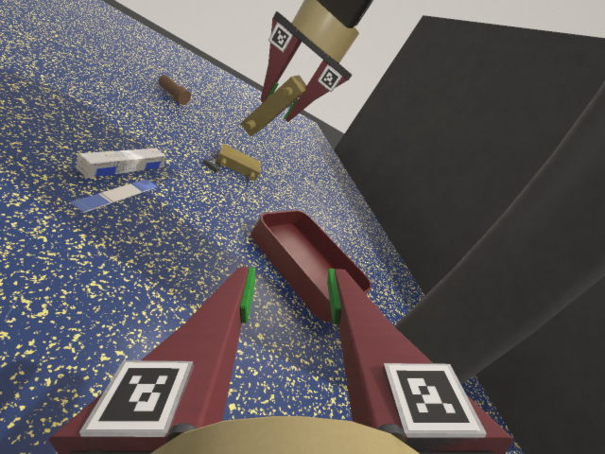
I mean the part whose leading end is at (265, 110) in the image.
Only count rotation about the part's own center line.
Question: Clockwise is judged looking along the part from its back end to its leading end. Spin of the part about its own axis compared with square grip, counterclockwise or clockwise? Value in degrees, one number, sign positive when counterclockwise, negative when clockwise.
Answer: 16
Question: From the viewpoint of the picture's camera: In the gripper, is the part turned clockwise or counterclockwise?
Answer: clockwise
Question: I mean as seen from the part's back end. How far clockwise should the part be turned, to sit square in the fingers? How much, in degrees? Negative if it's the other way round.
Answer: 16
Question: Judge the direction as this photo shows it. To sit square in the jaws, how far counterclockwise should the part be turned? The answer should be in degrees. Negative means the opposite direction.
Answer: 16
